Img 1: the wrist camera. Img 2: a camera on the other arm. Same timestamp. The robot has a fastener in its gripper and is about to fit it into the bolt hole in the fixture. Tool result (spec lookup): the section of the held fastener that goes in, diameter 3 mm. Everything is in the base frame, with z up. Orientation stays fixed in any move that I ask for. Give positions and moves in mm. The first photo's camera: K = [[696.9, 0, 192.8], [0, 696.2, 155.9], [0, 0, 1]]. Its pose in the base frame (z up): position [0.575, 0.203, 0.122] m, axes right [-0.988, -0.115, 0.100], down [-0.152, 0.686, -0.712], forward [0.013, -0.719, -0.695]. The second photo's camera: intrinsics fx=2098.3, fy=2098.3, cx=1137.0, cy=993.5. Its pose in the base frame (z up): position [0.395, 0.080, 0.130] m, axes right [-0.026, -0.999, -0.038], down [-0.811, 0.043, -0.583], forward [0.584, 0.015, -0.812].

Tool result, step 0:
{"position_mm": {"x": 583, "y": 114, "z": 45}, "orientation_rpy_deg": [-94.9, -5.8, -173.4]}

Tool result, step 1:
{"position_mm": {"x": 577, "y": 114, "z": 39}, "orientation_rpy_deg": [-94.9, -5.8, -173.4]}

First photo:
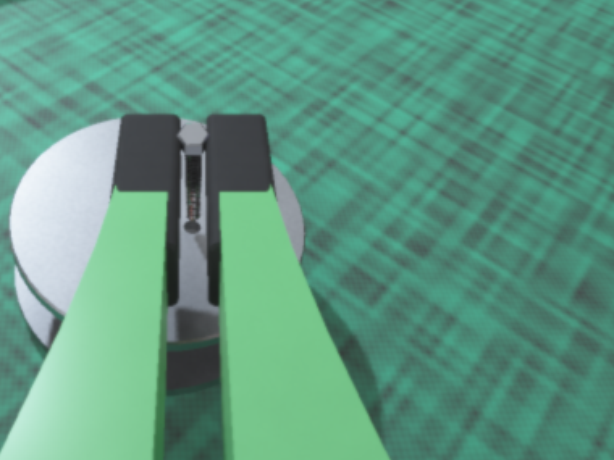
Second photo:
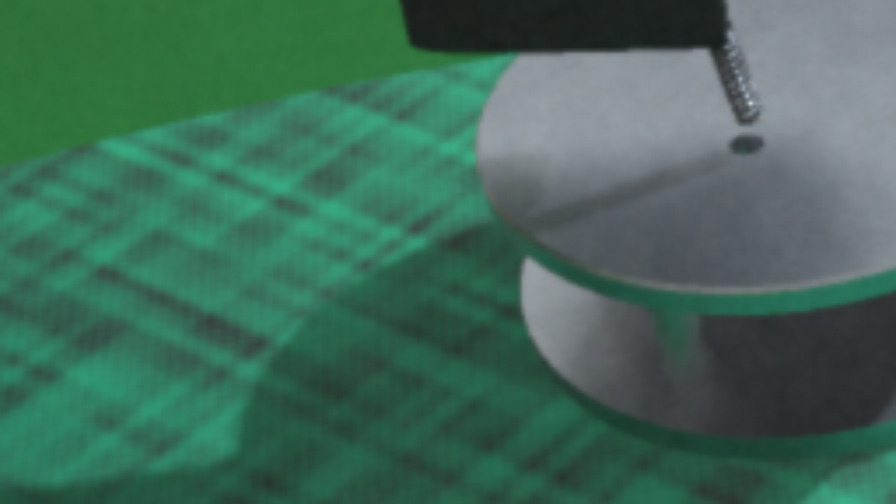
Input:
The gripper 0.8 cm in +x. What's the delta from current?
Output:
{"x": 8, "y": 0, "z": 0}
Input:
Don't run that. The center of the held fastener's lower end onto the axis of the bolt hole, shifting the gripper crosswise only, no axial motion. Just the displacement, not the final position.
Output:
{"x": 0, "y": 1, "z": 0}
